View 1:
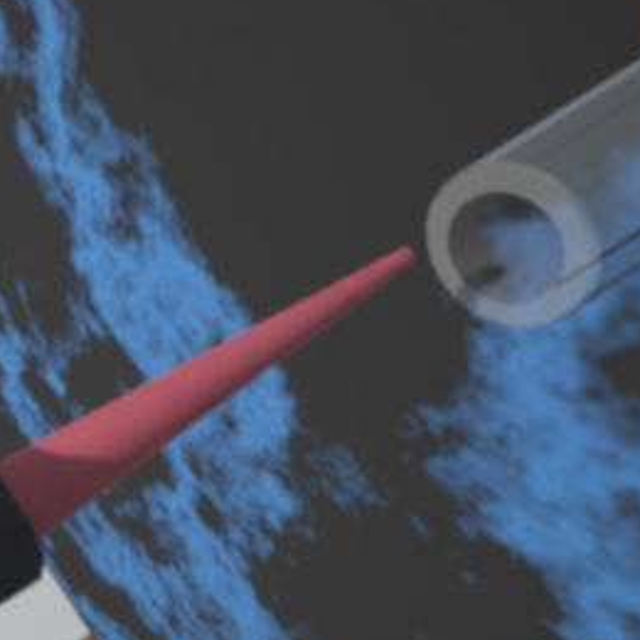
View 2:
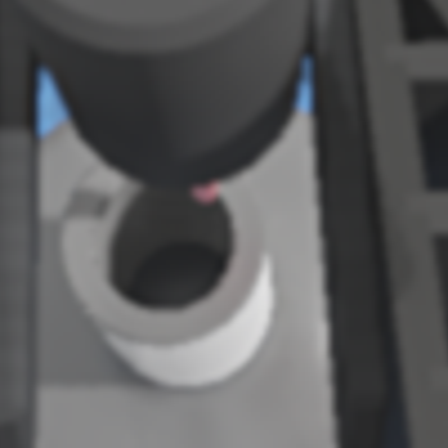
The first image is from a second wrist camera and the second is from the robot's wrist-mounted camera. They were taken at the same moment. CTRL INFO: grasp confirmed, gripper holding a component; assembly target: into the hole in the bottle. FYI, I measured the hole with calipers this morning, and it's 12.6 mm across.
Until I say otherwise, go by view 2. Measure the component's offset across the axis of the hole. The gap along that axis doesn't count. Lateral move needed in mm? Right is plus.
-4.0 mm

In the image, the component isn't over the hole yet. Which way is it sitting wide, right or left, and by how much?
Right, 4.0 mm

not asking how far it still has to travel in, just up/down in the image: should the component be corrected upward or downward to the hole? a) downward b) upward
a

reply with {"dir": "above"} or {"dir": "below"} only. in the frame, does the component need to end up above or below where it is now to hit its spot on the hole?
{"dir": "below"}

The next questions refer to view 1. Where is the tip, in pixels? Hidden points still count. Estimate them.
(406, 255)

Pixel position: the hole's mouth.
(502, 250)

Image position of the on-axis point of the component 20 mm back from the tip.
(247, 356)

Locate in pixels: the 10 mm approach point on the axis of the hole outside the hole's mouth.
(425, 299)

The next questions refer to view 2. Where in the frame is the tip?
(205, 190)

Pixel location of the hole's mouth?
(163, 239)

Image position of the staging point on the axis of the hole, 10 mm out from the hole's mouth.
(157, 224)

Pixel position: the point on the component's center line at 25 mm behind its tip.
(195, 138)

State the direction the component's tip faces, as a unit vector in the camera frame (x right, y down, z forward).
[0.02, 0.27, 0.96]

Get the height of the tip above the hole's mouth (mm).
9.5

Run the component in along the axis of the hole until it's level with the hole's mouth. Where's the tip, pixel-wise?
(208, 206)

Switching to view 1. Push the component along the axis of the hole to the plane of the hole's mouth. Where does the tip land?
(480, 209)
